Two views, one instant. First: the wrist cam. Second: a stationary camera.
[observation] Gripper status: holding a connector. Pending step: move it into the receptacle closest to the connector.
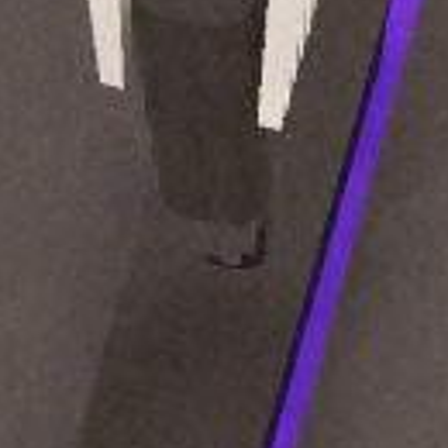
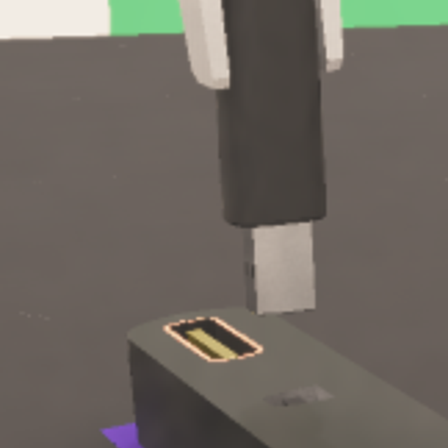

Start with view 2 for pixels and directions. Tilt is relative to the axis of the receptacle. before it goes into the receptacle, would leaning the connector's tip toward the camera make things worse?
yes
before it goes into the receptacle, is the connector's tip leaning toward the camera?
yes
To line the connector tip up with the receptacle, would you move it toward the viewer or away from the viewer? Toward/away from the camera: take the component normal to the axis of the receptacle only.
Toward
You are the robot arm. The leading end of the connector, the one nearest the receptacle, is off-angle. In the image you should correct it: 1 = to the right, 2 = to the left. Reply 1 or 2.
1
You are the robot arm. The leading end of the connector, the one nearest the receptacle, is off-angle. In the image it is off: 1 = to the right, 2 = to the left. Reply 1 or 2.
2
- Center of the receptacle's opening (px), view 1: (237, 233)
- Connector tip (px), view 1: (227, 222)
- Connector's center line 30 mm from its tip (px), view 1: (212, 62)
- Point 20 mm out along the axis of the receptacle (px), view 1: (240, 138)
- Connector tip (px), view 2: (279, 309)
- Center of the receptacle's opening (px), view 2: (296, 396)
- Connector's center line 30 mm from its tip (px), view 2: (267, 84)
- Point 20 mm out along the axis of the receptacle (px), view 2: (281, 248)
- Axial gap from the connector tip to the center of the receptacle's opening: 11 mm
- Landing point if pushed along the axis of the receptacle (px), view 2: (288, 390)
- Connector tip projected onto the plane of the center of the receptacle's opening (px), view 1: (226, 270)
